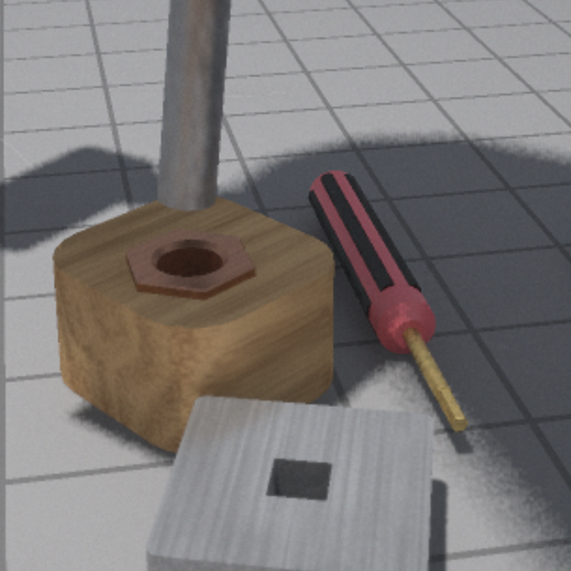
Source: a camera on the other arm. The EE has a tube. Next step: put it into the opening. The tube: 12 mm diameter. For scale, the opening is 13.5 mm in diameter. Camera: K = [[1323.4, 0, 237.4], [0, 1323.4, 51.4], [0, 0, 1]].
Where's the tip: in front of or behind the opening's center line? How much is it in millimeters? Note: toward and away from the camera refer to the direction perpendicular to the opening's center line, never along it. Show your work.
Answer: Tip at (186, 198), opening at (189, 257)
Gap along the axis ≈ 10.8 mm
Pushed straight in, it lands at (188, 246)
Its miss has a component of 11.4 px away from the viewer
Scale that way ≈ 2.29 px/mm
Offset = 11.4 / 2.29 = 5.0 mm
Answer: 5.0 mm behind

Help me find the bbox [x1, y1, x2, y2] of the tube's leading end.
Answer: [157, 187, 215, 210]

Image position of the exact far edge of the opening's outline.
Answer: (189, 242)

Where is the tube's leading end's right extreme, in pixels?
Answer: (215, 200)

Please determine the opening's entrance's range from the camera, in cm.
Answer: 27.2 cm

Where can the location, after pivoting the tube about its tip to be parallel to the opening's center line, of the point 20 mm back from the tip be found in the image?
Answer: (183, 107)

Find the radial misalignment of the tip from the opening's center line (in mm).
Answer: 5.0
